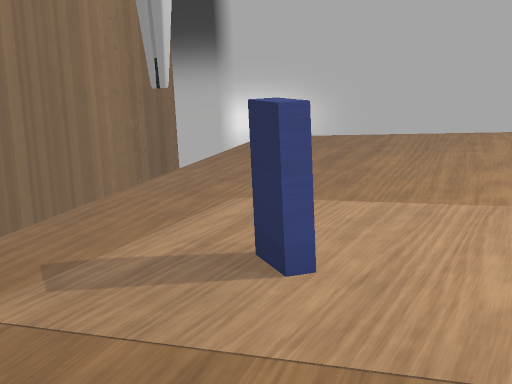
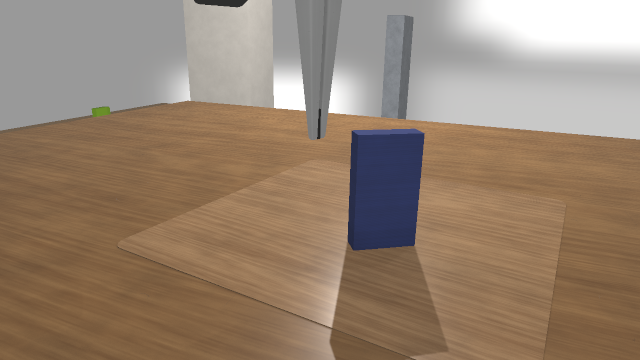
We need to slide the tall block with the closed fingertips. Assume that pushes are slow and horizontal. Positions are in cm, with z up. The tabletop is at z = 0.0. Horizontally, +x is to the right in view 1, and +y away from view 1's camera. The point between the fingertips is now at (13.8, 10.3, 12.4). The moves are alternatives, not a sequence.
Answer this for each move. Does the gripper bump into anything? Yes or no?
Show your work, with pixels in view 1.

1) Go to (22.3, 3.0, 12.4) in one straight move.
Path of the gripper's tip: (159, 88) to (276, 85)
Height above the table: 12.4 cm to 12.4 cm
Nothing is in the way.
Answer: No

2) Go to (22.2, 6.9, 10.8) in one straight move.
Path of the gripper's tip: (159, 88) to (273, 106)
Height above the table: 12.4 cm to 10.8 cm
After 6.7 cm, a finger hits the tall block at (248, 99).
Answer: Yes
